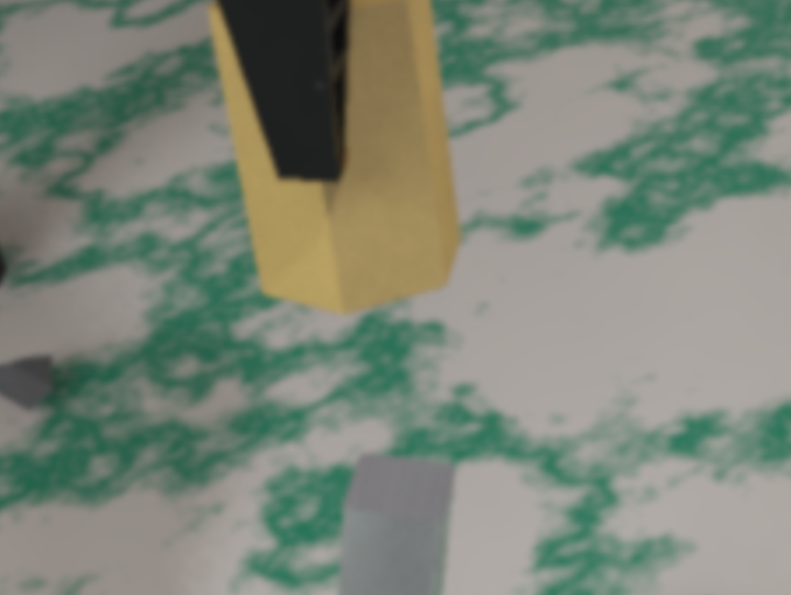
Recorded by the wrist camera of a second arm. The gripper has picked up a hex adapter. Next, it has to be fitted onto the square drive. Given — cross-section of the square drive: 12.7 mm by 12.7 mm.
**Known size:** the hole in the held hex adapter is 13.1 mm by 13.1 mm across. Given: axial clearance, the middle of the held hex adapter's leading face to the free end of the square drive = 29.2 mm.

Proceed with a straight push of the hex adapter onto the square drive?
Not yet. Tilt the hex adapter's tail end 11° to the right and 4° toward the viewer, pivoting on its leading end. Move the hex adapter 6.4 mm to the right and 4.2 mm toward the viewer. Then push it straight on.
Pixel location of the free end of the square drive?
(400, 486)
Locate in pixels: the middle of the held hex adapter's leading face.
(364, 267)
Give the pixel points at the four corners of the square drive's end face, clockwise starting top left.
(360, 451), (456, 465), (442, 522), (342, 508)
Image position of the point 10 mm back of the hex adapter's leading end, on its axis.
(352, 191)
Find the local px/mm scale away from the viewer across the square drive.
4.6
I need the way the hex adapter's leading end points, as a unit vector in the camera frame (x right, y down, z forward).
[0.07, 0.87, 0.48]
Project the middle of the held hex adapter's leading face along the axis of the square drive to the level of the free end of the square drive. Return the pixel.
(351, 463)
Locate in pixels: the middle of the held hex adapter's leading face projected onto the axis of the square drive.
(416, 289)
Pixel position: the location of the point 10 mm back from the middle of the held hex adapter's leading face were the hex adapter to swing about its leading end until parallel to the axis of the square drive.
(368, 194)
